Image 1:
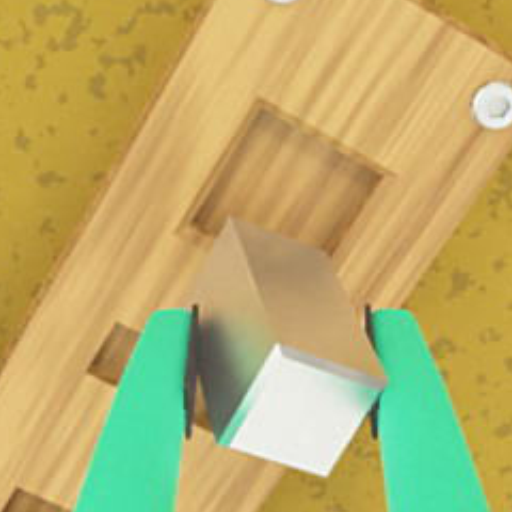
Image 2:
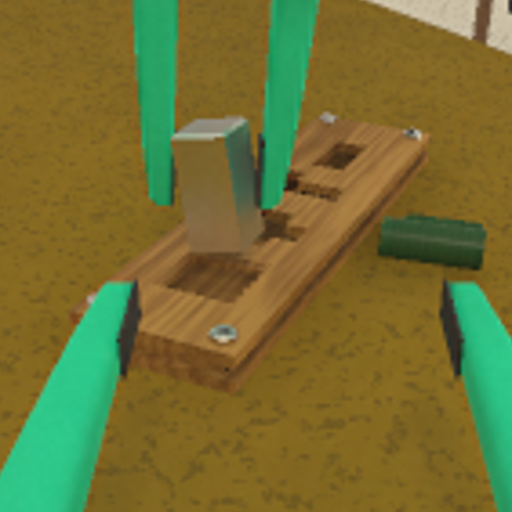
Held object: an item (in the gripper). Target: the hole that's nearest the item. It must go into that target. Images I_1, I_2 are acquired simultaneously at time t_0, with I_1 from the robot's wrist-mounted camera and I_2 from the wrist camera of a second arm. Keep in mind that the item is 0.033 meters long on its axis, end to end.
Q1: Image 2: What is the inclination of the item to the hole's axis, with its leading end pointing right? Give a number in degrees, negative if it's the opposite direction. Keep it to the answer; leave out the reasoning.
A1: 9
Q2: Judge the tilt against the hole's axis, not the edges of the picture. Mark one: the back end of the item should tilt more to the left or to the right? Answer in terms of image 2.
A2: right
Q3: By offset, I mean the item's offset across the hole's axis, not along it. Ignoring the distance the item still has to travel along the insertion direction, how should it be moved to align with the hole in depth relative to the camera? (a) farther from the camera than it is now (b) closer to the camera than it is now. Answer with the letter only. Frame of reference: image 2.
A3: b
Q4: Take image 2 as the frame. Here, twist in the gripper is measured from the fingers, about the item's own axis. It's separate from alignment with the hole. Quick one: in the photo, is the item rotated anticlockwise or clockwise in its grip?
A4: It's rotated clockwise in its grip.
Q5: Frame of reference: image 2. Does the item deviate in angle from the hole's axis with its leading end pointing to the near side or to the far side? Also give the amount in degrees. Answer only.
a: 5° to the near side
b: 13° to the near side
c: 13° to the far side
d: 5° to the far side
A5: a
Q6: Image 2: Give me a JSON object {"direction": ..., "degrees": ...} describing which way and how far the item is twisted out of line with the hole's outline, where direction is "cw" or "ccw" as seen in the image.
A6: {"direction": "ccw", "degrees": 3}
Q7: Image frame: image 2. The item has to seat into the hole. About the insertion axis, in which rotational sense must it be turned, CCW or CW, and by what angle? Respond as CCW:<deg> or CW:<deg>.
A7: CW:3
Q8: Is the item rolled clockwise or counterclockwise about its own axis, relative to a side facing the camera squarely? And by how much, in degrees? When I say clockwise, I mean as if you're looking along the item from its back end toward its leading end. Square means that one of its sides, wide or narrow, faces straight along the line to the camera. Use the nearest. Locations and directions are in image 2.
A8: Unclear from this view: somewhere between 54° clockwise and 24° clockwise. I'd look again from closer, or from another side.
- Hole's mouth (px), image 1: [286, 205]
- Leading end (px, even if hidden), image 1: [252, 275]
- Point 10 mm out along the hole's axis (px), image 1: [290, 234]
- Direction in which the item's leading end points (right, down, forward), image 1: [-0.20, -0.50, 0.84]
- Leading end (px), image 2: [228, 244]
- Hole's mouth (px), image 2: [212, 274]
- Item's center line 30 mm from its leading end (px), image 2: [210, 135]
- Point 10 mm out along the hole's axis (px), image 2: [212, 239]
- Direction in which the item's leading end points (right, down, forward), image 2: [0.12, 0.91, 0.39]
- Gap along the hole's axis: 4 mm
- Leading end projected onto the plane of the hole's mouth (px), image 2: [228, 258]
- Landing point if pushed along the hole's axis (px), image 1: [251, 262]
